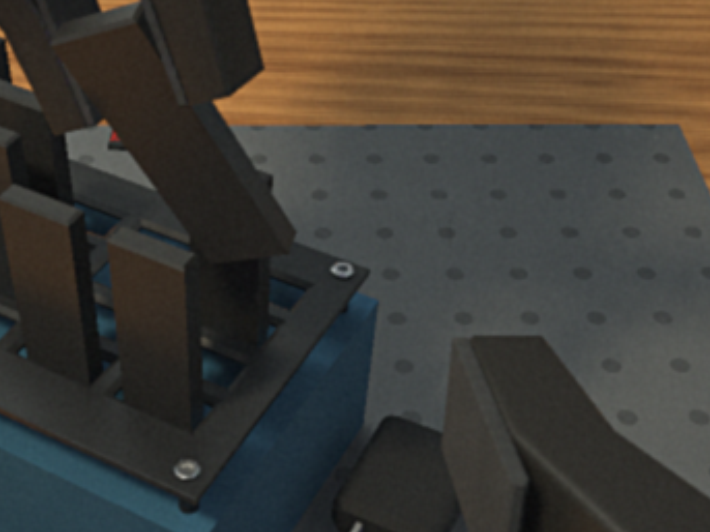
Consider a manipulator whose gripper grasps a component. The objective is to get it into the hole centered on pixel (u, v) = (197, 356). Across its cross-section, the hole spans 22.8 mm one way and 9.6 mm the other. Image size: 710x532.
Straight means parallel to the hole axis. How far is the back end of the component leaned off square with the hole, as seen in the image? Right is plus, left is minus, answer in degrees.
-28°
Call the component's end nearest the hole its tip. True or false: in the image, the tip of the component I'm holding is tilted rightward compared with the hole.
True
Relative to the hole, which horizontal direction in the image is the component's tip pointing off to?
Right
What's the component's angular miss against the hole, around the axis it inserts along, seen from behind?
10 degrees counterclockwise
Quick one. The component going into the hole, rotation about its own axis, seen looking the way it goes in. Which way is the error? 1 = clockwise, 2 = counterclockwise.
2
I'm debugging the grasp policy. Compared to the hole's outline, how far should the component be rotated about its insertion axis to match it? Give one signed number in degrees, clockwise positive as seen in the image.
10°
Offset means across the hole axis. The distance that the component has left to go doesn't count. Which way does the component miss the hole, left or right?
right
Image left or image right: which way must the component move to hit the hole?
Image left
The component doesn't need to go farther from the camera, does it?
Yes, it does.
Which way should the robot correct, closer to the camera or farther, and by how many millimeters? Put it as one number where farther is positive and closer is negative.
+17.5 mm
